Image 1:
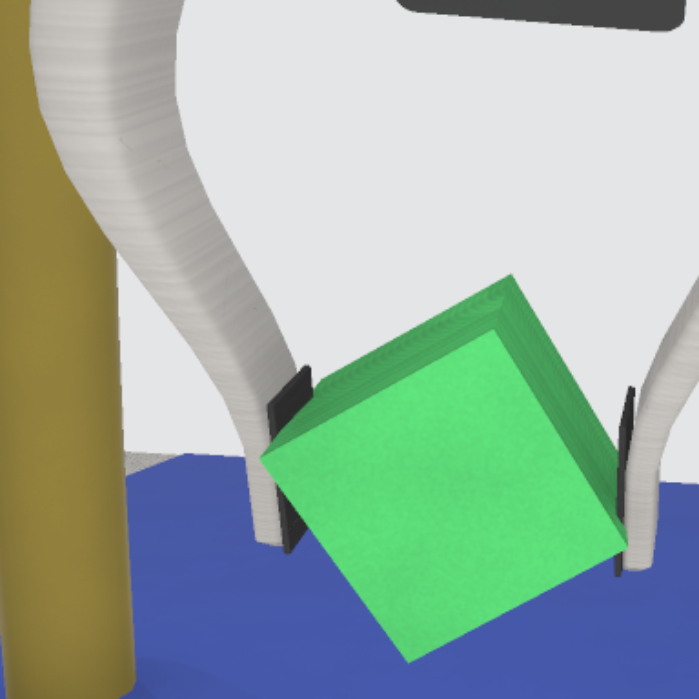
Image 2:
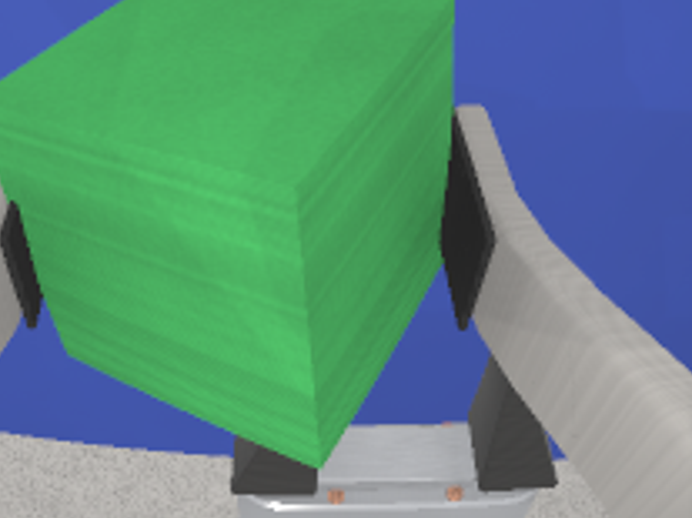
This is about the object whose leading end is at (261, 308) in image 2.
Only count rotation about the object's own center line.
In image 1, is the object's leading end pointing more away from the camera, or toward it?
toward

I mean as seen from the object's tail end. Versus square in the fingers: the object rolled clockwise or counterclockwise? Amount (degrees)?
clockwise, 31.4°

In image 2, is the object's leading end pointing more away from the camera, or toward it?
away
